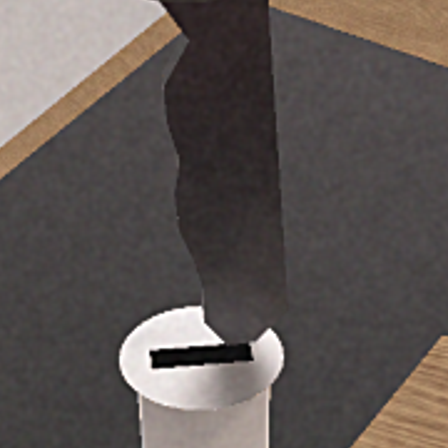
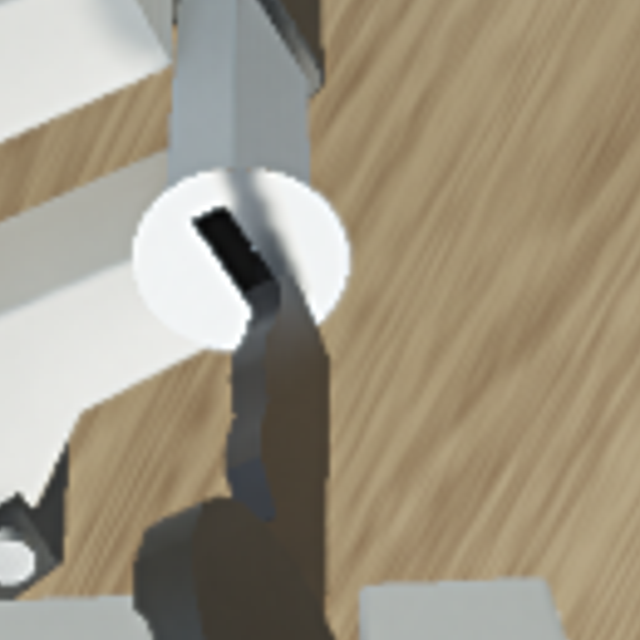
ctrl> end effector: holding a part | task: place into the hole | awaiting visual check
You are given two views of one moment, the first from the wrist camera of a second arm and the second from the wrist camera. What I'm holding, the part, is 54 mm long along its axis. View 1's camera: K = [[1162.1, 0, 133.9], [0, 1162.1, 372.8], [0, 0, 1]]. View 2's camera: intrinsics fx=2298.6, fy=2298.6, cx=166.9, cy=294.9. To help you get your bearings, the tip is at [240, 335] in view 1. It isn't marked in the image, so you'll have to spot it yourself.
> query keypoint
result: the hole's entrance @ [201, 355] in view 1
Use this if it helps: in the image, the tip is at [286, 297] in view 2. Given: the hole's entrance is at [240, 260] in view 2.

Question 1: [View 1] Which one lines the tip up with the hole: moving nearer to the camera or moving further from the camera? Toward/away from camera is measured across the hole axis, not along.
Nearer

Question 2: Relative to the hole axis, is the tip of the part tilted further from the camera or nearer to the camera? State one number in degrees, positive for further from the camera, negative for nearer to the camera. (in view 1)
0

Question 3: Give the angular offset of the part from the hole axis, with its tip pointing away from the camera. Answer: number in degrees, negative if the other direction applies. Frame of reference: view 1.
0

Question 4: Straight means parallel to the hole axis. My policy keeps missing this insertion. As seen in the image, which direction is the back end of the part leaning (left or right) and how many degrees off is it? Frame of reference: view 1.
Left, 4 degrees
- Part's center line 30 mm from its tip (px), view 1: [208, 24]
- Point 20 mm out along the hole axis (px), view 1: [195, 161]
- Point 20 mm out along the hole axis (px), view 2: [237, 433]
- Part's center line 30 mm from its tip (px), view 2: [271, 550]
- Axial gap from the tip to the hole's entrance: 1 mm
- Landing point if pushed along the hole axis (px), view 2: [286, 291]
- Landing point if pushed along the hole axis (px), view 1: [240, 341]

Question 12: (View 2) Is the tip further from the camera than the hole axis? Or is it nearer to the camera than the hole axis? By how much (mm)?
Further, 3 mm

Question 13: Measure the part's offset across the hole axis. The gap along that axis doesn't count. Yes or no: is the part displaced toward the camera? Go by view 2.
No
